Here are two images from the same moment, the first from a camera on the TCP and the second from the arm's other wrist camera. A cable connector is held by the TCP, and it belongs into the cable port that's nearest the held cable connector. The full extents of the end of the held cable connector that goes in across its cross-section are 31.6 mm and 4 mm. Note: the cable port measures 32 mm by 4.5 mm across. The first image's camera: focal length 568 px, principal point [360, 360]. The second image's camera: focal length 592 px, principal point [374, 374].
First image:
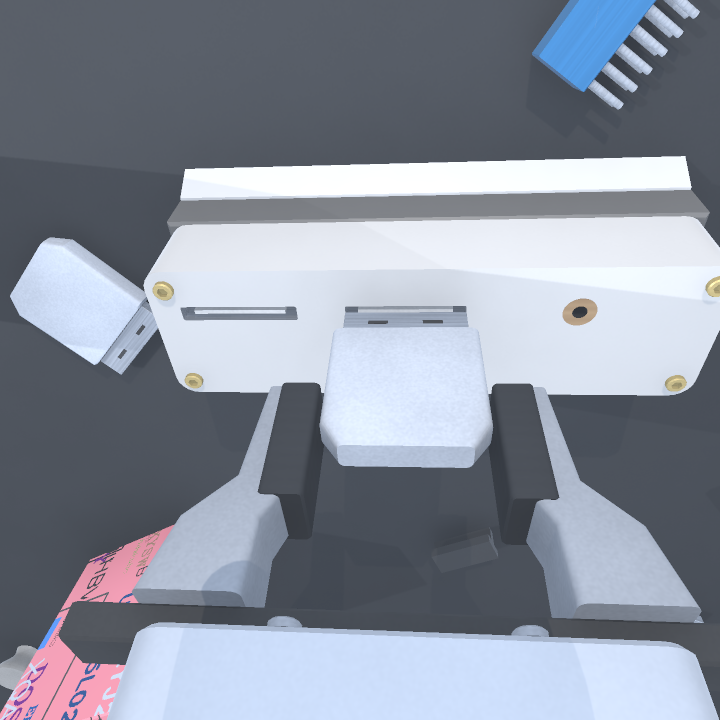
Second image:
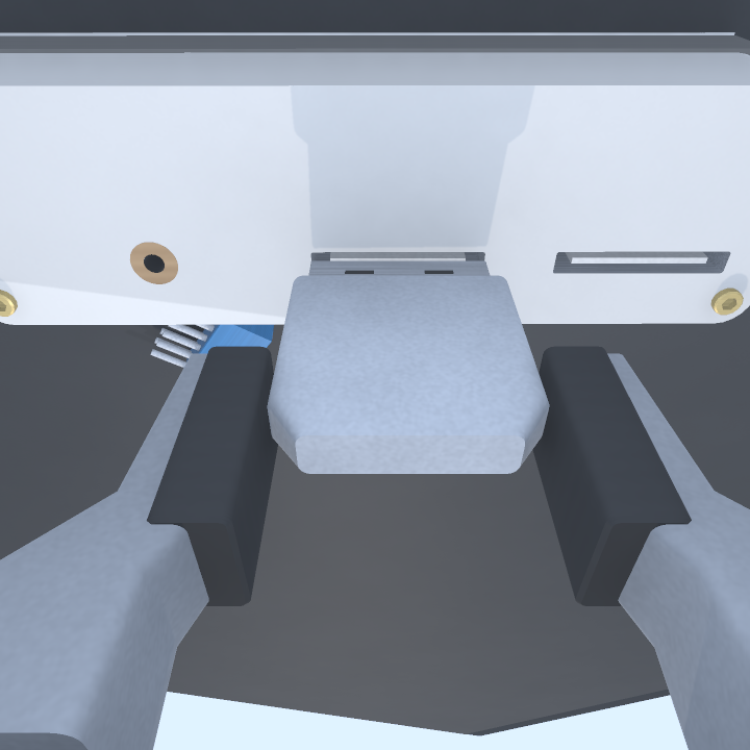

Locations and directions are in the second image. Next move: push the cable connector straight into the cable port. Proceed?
Yes. It's lined up and straight, so push it straight in.
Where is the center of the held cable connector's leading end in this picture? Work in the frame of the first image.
[405, 317]
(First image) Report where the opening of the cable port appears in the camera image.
[405, 312]
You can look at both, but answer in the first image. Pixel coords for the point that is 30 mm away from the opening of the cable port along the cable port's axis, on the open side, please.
[404, 393]
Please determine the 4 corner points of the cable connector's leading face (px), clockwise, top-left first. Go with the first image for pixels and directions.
[345, 312], [466, 311], [465, 323], [346, 324]
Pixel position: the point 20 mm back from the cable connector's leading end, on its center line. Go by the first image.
[405, 369]
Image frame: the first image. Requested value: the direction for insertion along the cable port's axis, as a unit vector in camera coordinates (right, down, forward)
[0.06, -0.67, 0.74]
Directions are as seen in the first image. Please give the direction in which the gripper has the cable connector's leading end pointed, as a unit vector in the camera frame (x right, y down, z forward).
[0.06, -0.66, 0.74]
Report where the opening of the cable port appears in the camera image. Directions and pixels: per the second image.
[397, 263]
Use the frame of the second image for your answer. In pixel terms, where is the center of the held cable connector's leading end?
[398, 270]
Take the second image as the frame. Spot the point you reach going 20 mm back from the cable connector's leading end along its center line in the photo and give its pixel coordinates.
[402, 333]
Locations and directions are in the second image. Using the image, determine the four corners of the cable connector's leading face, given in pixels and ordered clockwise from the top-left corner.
[310, 260], [485, 260], [483, 279], [312, 279]
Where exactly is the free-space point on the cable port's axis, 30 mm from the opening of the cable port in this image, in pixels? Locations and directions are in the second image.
[404, 361]
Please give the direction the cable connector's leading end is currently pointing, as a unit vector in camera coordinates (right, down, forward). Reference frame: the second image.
[0.00, -0.63, 0.78]
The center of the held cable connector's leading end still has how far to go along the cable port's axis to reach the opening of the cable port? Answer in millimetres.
2.4 mm
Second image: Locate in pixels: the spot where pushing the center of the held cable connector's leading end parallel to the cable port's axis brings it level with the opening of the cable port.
[397, 263]
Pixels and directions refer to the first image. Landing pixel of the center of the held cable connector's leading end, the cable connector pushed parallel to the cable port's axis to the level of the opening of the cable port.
[405, 312]
